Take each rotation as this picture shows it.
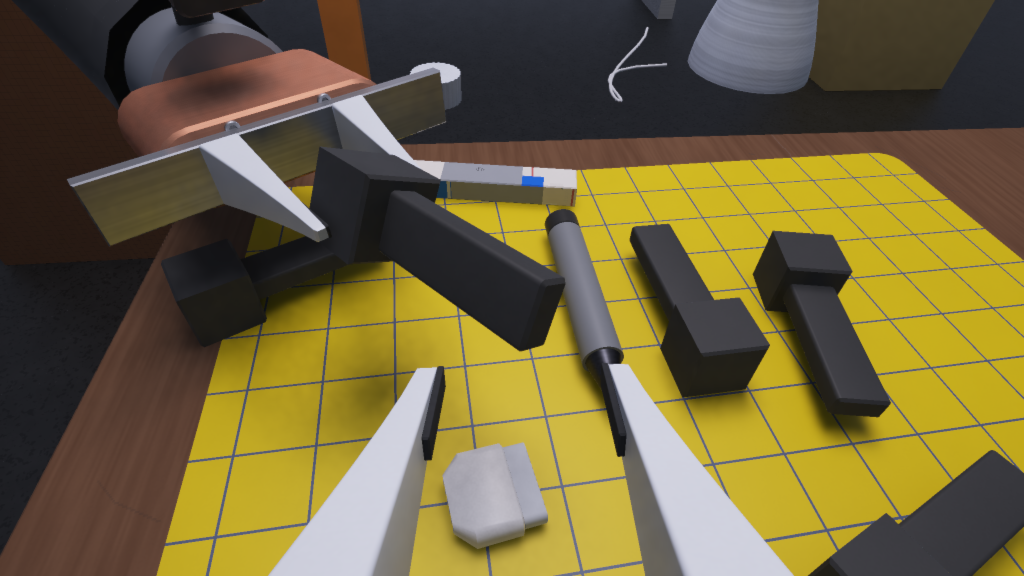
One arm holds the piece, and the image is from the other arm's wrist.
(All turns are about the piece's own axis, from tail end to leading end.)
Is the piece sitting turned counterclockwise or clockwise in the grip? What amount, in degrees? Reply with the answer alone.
Clockwise, 26 deg
